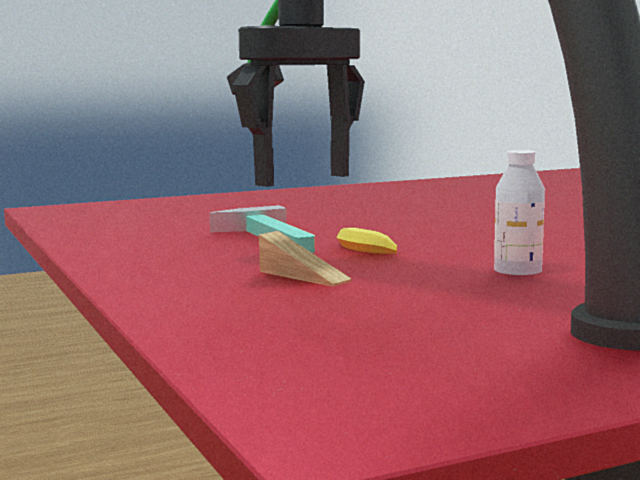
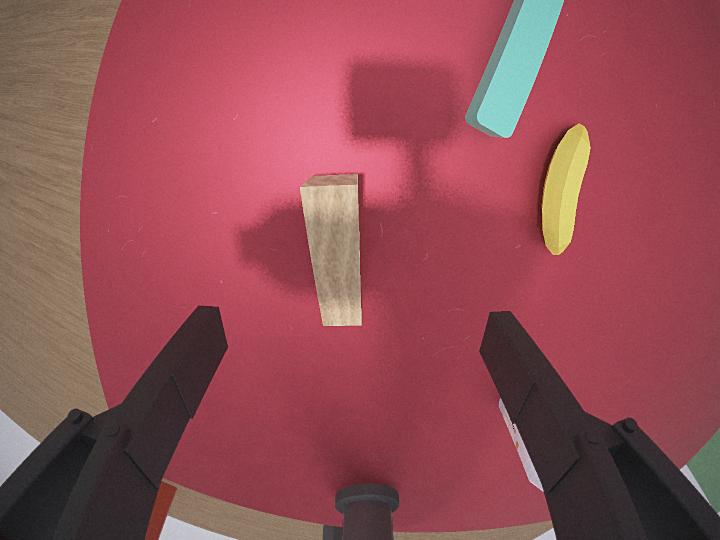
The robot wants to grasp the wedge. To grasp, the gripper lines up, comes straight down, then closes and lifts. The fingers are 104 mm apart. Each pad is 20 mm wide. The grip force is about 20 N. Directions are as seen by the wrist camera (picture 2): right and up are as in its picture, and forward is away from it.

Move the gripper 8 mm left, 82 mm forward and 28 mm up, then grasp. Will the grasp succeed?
Yes

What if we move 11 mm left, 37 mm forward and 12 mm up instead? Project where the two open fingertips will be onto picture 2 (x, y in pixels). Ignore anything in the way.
(233, 290) and (437, 295)

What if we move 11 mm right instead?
(248, 328) and (507, 330)

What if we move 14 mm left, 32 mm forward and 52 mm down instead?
(233, 410) and (429, 417)

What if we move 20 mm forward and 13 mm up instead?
(240, 291) and (468, 295)

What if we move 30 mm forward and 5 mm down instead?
(249, 326) and (461, 330)

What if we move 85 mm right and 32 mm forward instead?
(423, 317) and (589, 312)

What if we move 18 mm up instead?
(222, 282) and (485, 286)

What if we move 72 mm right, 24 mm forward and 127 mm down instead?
(390, 528) and (545, 502)
